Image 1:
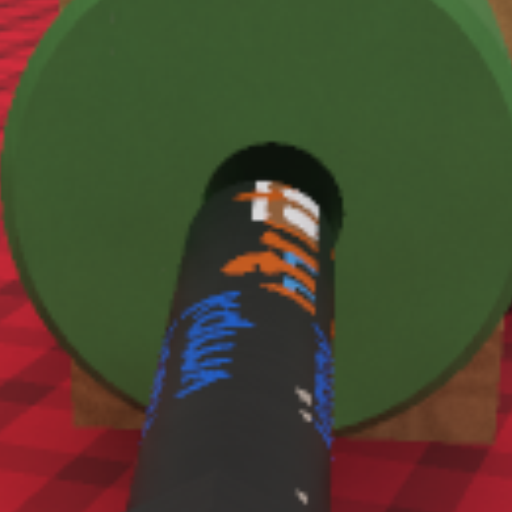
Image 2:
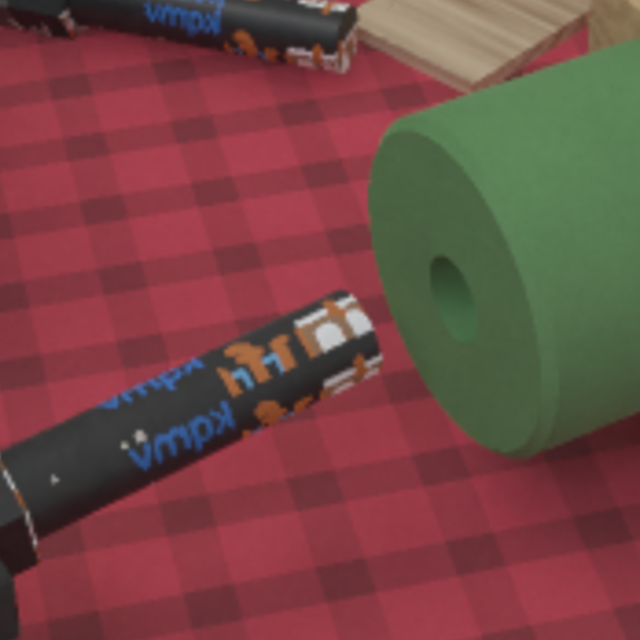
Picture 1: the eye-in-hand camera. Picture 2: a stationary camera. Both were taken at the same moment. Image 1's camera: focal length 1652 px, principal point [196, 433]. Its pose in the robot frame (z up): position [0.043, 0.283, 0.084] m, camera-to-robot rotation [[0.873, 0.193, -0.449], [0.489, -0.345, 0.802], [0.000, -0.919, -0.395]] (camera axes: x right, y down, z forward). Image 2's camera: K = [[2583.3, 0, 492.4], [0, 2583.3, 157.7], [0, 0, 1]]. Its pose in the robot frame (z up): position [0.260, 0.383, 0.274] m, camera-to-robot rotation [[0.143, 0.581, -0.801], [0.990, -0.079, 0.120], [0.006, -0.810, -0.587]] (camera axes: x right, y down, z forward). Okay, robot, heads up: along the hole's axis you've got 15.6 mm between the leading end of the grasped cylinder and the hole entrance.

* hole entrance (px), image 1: [272, 212]
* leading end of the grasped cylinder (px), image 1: [259, 251]
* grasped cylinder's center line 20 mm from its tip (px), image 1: [248, 352]
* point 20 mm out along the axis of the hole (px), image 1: [256, 276]
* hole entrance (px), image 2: [453, 300]
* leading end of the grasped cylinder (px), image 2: [357, 331]
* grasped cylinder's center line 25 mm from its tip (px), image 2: [201, 407]
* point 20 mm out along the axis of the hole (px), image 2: [330, 346]
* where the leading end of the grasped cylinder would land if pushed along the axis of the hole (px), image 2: [453, 295]
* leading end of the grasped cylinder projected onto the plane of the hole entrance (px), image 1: [271, 204]

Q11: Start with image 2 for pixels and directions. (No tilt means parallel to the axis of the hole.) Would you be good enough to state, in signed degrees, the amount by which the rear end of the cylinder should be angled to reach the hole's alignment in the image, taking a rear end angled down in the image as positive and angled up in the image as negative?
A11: -5°

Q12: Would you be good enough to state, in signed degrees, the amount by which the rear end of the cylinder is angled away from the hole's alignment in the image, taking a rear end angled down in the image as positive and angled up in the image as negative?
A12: +5°

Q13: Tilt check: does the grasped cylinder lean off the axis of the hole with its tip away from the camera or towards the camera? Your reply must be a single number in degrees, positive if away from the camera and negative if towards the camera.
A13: -3

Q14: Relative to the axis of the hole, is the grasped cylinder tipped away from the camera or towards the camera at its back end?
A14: away

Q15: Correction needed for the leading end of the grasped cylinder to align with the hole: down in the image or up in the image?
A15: down
